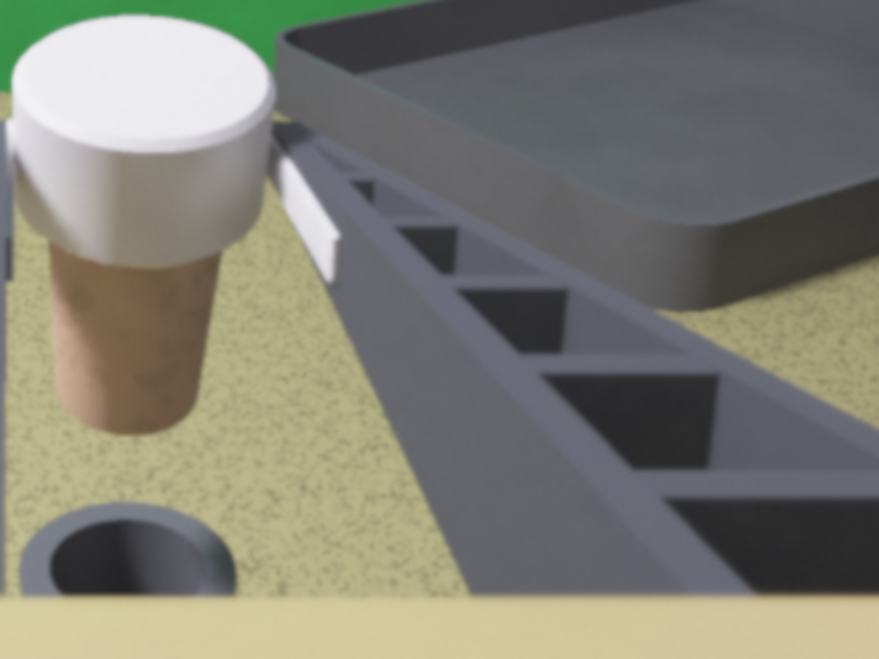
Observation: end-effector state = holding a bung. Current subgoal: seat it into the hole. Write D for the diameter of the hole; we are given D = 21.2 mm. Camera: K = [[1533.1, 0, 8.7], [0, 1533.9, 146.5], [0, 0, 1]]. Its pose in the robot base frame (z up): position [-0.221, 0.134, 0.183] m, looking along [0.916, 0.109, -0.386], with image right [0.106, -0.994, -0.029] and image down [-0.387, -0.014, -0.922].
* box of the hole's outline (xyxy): [49, 519, 206, 619]

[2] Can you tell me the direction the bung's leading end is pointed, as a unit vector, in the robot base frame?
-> [0.17, 0.05, -0.99]

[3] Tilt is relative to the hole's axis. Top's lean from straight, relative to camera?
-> 10° toward the camera.

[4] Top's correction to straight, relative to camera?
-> 10° away from the camera.
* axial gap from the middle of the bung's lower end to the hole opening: 2.82 cm
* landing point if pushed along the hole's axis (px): (127, 567)

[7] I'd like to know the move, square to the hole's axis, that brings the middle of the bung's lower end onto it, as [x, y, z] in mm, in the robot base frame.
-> [0.0, 0.0, 0.0]

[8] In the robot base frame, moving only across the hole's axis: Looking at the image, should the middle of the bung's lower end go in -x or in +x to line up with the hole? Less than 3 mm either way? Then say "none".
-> none
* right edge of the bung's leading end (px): (198, 390)
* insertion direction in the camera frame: [0.03, 0.92, 0.39]
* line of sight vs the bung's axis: 49 deg

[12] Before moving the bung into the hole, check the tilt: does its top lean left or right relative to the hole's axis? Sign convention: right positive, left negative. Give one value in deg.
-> 2

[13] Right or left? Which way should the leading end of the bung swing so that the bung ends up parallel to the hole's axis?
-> right
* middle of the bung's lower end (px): (127, 387)
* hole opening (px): (127, 567)
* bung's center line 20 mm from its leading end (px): (134, 261)

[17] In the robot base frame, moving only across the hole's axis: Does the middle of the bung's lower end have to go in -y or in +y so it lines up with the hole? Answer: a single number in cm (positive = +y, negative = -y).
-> 0.00

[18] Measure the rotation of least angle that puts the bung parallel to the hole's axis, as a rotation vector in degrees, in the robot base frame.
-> [-3, 10, 0]
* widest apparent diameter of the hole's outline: 157 px
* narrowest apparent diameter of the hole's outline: 100 px

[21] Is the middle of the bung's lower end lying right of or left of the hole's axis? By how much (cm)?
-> 0.00 cm
